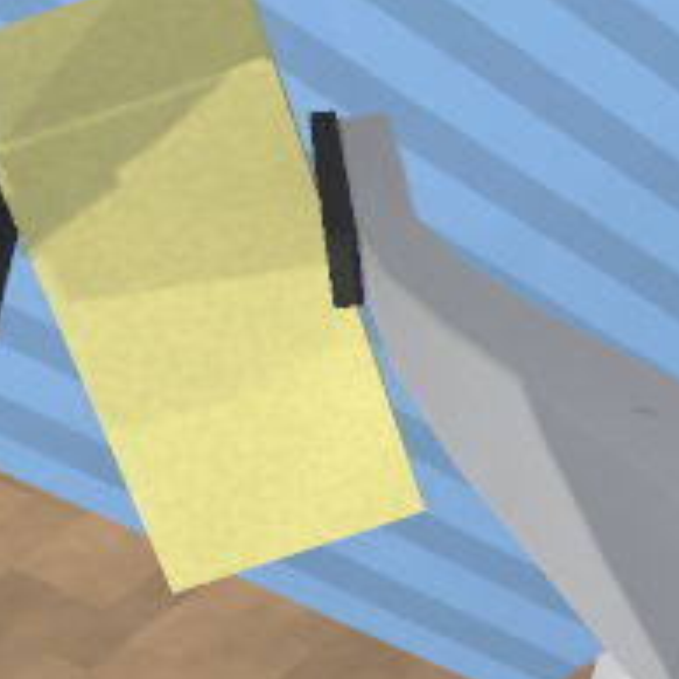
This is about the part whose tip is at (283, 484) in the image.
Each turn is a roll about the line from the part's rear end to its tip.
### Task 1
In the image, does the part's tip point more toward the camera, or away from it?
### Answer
away
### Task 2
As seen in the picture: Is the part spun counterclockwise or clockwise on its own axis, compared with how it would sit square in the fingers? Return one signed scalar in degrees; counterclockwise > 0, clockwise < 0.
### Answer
+7.0
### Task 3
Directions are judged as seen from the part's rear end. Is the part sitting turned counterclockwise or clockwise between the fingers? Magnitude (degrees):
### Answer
counterclockwise, 7.0°
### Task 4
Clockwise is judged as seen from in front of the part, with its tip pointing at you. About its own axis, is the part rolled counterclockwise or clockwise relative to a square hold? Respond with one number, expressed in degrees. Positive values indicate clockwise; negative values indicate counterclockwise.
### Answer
+7.0
